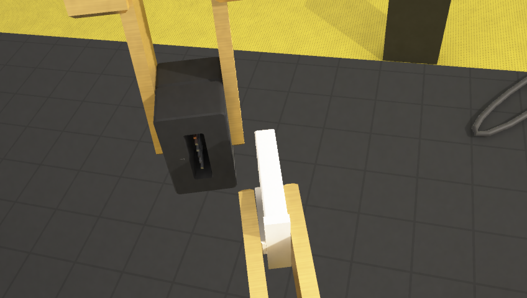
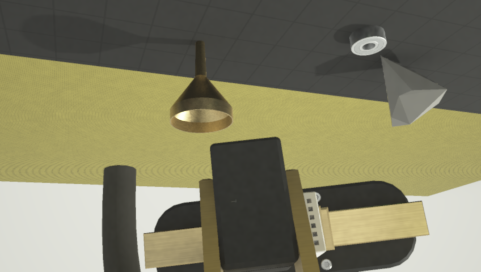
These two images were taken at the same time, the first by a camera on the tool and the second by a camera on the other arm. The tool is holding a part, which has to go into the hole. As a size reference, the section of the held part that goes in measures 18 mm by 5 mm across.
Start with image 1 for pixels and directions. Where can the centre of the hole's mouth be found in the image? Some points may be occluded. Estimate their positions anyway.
(198, 157)
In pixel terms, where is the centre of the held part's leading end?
(266, 152)
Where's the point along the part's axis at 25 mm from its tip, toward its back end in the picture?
(277, 234)
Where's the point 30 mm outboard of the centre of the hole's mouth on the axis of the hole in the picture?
(201, 256)
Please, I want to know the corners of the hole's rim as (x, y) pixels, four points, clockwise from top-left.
(182, 135), (203, 133), (213, 177), (194, 179)
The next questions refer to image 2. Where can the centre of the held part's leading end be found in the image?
(312, 221)
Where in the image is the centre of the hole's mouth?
(251, 218)
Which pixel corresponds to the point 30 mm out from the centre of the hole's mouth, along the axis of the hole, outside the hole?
(250, 234)
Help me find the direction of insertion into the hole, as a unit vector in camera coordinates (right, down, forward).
[-0.01, -0.37, -0.93]
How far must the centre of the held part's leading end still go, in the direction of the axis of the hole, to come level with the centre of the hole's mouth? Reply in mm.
3.3 mm
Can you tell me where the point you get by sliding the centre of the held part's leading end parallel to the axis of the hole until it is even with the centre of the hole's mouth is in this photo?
(314, 219)
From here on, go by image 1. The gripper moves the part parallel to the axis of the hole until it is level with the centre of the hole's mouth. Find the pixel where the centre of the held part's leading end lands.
(264, 143)
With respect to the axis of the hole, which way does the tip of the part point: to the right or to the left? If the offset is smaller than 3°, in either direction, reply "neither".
neither
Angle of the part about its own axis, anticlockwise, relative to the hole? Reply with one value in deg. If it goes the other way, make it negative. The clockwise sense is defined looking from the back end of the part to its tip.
0.0
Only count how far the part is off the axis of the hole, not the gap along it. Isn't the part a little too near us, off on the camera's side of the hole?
Yes
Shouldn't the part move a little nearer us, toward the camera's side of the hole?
No
